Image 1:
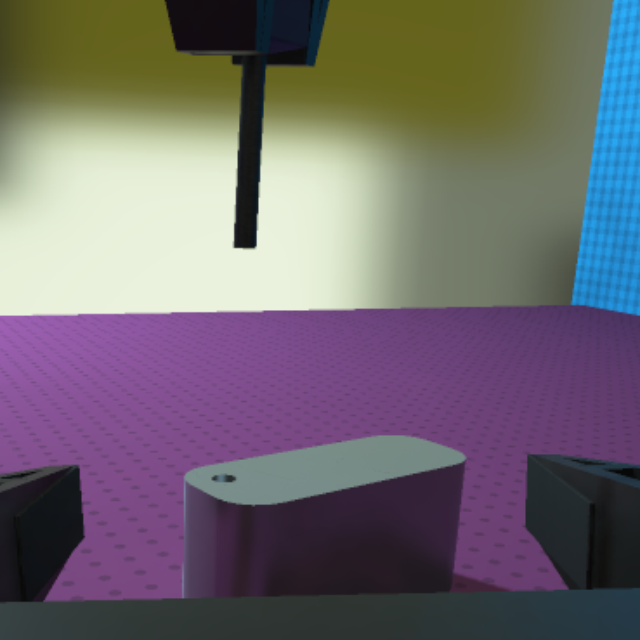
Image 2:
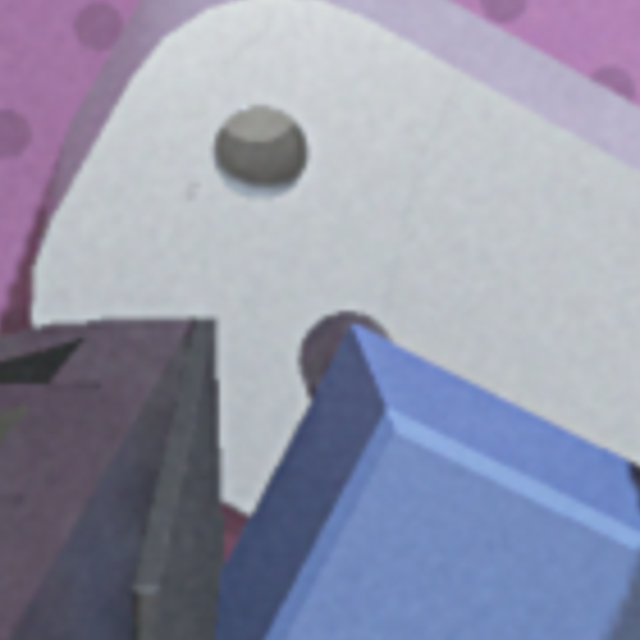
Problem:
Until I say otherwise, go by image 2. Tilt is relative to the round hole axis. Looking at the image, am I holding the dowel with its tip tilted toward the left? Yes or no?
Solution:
Yes

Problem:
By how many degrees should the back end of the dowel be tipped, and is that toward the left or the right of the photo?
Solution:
3°, toward the left.

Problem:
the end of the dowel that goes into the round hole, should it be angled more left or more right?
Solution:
right

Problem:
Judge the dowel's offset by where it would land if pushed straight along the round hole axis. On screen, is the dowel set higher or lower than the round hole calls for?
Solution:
lower

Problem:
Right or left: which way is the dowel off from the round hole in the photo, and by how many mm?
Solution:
Right, 3.2 mm

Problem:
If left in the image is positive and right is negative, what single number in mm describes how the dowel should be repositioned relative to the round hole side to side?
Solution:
+3.2 mm
